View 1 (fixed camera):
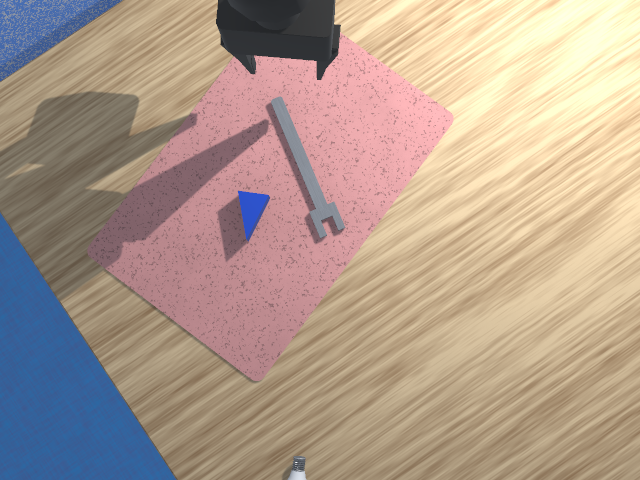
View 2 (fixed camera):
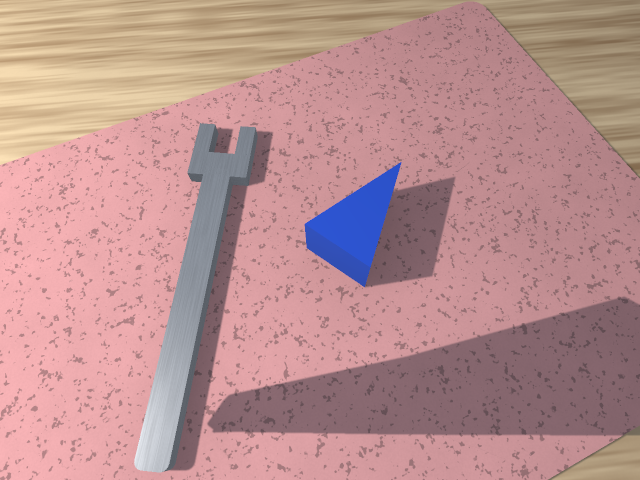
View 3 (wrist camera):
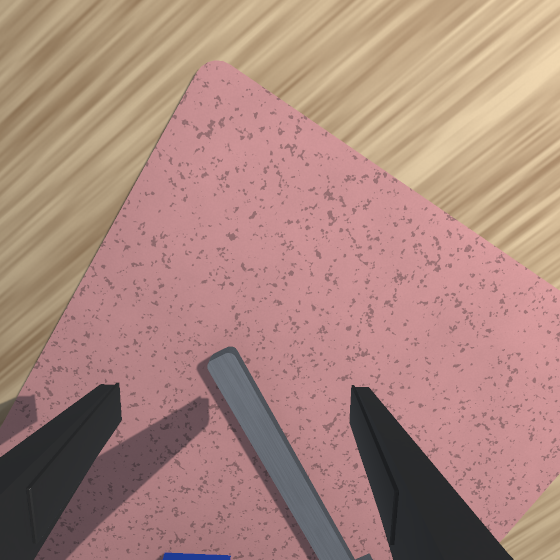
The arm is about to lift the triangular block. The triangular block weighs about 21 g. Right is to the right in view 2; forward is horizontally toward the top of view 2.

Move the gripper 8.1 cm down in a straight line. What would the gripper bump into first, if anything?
The table
